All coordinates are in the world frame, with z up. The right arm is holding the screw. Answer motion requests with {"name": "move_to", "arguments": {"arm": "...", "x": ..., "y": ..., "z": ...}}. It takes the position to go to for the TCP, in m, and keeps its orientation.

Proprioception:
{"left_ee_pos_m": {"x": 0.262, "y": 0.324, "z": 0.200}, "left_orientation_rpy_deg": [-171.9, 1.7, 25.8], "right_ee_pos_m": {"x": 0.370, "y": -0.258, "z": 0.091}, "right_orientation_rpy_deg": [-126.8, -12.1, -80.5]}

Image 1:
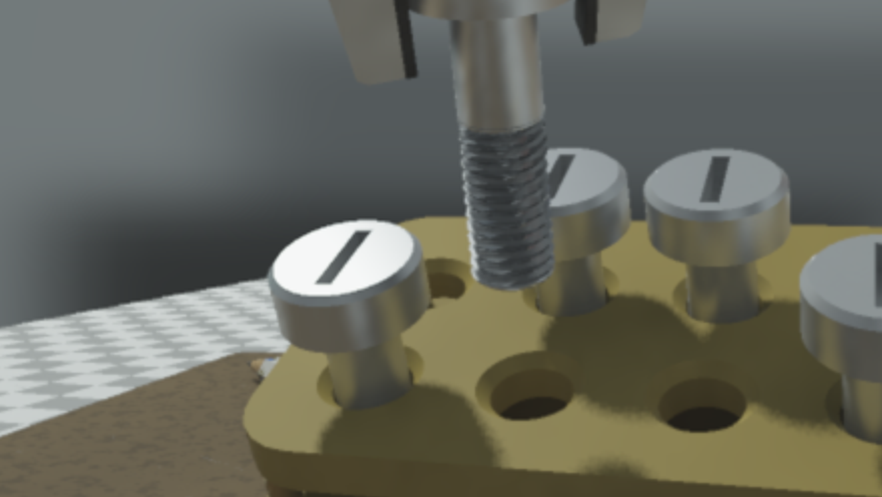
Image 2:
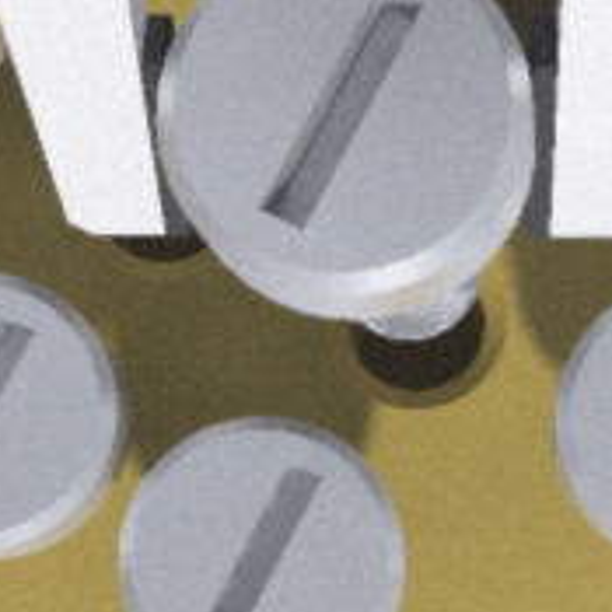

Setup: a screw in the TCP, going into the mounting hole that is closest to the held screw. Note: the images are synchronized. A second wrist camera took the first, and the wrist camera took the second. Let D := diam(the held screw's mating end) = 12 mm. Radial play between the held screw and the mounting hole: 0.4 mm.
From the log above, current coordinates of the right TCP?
{"x": 0.370, "y": -0.258, "z": 0.091}
